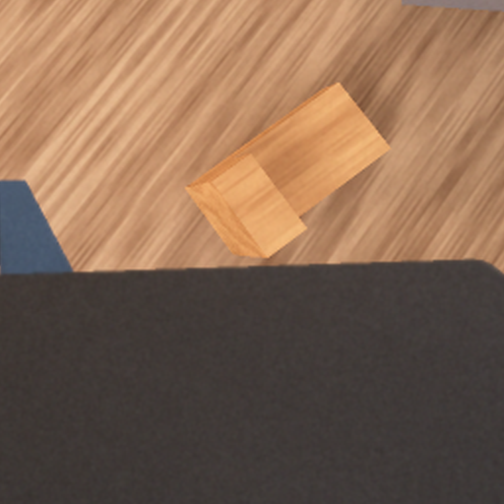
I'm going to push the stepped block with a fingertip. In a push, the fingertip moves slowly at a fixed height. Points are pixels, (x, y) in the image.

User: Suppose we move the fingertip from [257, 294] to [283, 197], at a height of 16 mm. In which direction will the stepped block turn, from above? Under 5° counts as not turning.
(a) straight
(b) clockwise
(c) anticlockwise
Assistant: b
